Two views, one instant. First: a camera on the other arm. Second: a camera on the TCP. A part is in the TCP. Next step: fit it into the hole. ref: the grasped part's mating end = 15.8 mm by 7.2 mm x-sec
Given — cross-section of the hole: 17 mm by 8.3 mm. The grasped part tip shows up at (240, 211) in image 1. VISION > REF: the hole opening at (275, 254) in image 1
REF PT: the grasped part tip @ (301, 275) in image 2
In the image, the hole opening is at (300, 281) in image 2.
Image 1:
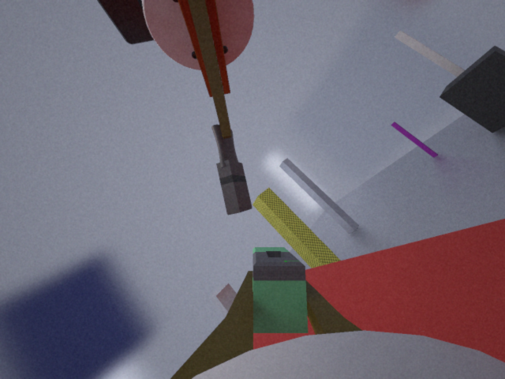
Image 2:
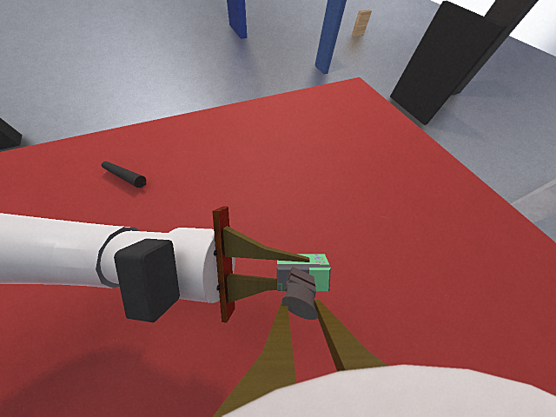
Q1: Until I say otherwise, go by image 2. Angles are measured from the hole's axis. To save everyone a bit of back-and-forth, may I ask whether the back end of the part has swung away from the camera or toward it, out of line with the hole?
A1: Toward

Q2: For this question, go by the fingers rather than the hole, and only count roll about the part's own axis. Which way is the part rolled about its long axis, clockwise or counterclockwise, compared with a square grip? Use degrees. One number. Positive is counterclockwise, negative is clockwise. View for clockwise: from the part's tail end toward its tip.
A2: -25

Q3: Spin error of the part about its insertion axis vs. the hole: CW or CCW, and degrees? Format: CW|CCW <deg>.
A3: CW 23

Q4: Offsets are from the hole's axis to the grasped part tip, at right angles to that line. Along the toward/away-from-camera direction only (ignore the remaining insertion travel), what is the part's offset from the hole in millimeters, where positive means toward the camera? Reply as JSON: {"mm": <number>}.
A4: {"mm": 17.9}

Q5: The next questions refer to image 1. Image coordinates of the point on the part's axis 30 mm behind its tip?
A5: (228, 156)

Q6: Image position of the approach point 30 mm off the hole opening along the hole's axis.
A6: (274, 196)

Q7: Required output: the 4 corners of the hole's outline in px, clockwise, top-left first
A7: (265, 251), (280, 251), (286, 257), (268, 257)

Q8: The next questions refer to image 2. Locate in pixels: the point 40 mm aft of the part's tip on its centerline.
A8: (300, 302)

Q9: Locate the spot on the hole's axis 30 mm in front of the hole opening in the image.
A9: (304, 307)

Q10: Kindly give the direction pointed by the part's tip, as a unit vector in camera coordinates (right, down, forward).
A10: [0.13, 0.01, 0.99]

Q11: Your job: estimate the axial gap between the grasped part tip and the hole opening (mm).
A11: 21.6 mm

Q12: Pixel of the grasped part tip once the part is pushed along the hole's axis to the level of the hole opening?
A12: (298, 260)

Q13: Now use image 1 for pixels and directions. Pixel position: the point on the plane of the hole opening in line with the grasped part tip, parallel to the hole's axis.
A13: (240, 254)

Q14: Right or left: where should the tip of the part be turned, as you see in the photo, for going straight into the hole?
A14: left
